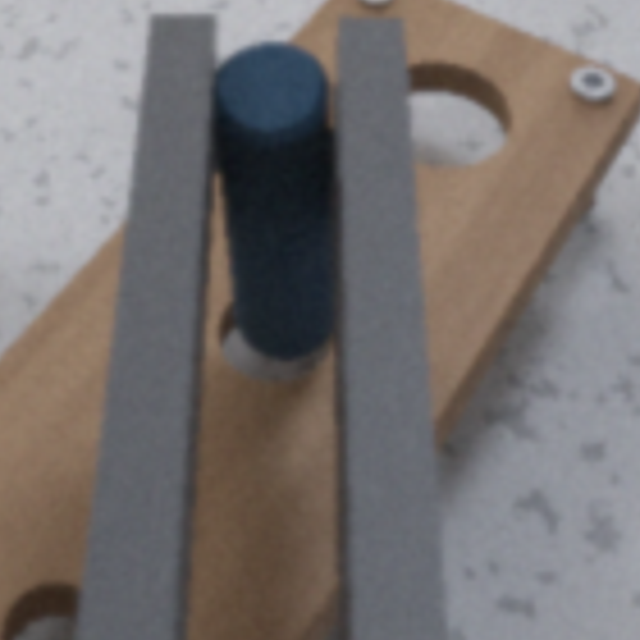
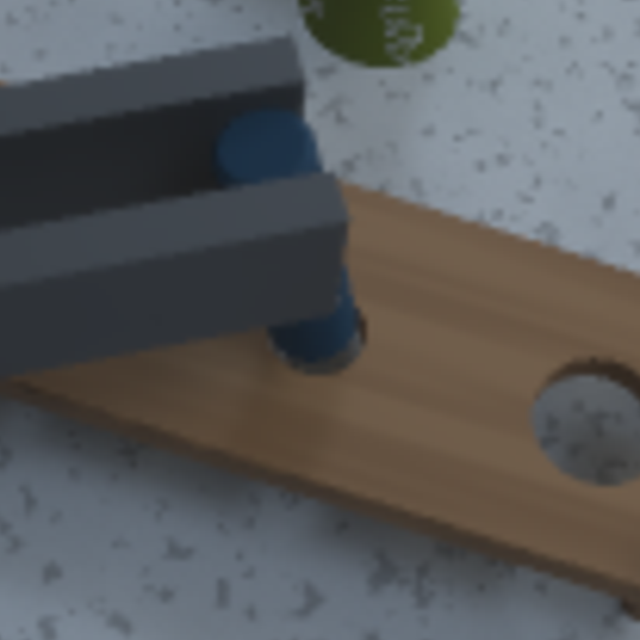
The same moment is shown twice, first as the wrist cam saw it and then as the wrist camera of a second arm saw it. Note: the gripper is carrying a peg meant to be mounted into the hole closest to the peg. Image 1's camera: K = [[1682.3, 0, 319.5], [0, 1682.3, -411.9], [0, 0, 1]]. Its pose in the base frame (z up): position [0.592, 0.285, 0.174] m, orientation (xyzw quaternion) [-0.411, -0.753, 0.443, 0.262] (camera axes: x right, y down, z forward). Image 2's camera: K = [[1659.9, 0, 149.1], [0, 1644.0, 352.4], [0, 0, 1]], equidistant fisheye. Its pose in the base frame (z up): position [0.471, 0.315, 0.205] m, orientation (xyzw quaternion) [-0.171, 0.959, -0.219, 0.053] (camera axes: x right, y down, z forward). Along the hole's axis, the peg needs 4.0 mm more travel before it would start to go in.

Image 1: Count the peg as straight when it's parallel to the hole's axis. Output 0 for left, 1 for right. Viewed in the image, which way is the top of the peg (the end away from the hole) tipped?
0
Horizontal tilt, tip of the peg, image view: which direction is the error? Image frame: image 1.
Right
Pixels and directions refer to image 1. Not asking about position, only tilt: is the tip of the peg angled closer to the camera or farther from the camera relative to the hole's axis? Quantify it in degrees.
farther, 11°
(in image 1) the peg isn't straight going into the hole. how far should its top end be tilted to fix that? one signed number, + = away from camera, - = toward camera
+11°
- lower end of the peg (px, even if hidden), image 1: [287, 313]
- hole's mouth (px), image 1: [276, 330]
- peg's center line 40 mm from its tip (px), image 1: [269, 86]
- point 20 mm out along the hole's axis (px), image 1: [279, 197]
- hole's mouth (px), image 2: [317, 330]
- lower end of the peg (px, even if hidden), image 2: [313, 325]
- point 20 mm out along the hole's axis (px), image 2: [328, 253]
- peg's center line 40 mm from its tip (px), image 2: [262, 147]
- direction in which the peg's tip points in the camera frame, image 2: [0.22, 0.45, 0.87]
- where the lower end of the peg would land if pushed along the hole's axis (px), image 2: [311, 339]
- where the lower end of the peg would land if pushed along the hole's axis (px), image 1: [286, 338]
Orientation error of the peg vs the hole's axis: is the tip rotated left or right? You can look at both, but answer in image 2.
right
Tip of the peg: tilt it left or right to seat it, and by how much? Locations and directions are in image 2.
Left by 11°
